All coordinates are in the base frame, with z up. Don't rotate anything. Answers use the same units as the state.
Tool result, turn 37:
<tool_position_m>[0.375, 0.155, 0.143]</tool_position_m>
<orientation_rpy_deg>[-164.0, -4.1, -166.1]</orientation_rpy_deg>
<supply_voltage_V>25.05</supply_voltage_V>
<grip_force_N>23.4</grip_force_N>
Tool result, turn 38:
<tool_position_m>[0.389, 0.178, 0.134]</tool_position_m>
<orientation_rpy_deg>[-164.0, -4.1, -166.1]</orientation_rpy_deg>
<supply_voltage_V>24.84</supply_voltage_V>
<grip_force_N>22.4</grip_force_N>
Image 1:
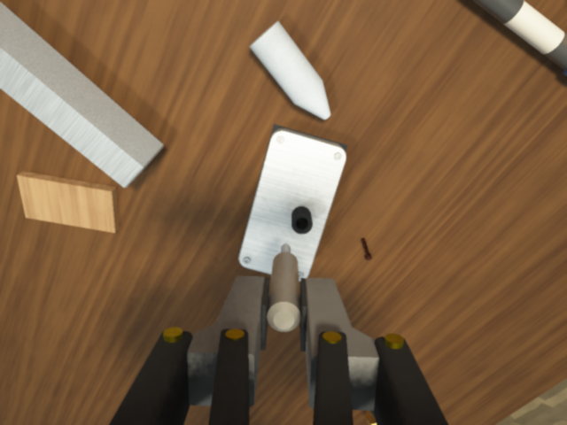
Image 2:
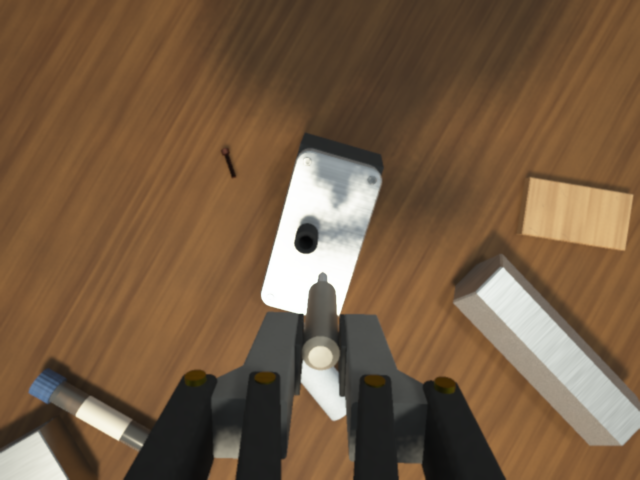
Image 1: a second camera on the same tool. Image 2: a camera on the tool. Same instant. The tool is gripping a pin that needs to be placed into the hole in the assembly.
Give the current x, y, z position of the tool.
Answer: [0.389, 0.178, 0.134]

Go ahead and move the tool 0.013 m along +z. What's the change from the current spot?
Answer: [0.000, 0.000, 0.013]

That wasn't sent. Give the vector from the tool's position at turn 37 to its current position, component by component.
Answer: [0.014, 0.023, -0.009]
